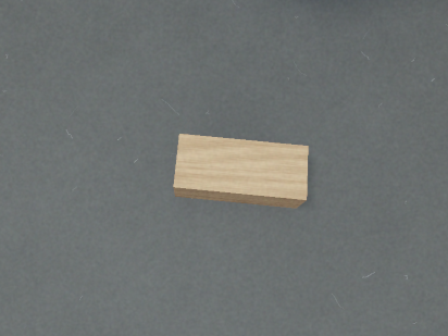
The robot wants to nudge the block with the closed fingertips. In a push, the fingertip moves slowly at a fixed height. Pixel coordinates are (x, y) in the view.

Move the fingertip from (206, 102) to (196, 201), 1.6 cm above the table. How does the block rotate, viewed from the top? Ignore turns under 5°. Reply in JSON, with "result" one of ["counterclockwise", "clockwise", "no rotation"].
{"result": "counterclockwise"}

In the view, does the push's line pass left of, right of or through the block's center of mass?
Left of it

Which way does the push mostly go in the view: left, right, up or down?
down
